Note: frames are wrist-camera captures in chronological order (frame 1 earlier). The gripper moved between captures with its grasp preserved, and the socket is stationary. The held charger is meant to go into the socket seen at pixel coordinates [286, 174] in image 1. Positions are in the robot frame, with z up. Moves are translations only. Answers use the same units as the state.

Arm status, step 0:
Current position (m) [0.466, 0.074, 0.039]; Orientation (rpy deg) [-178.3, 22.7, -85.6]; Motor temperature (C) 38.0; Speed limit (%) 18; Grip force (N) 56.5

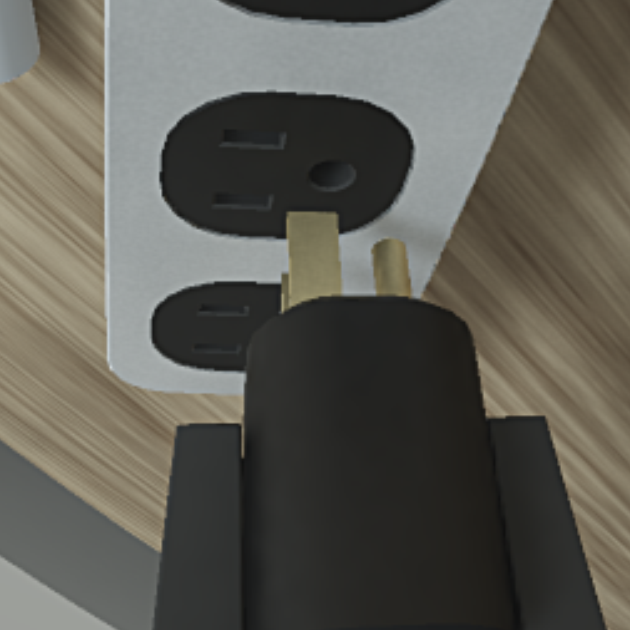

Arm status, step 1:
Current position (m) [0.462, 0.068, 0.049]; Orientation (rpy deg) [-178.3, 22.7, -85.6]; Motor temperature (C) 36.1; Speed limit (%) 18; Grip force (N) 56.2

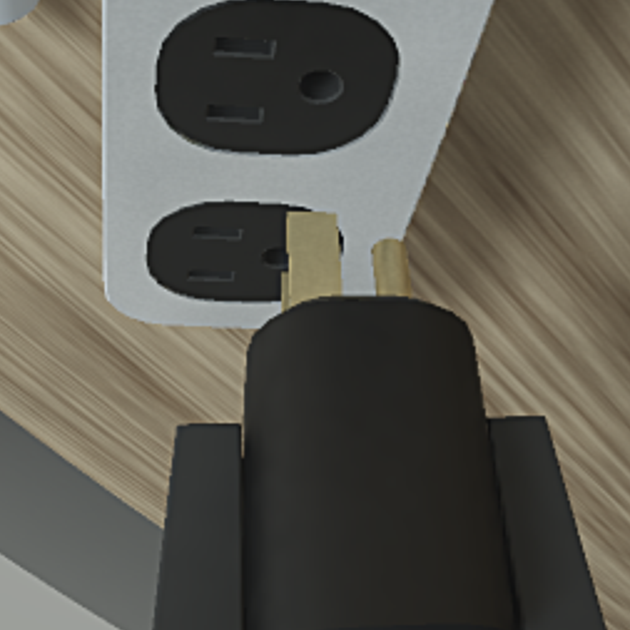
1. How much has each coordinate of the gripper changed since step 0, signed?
[-0.004, -0.006, 0.010]
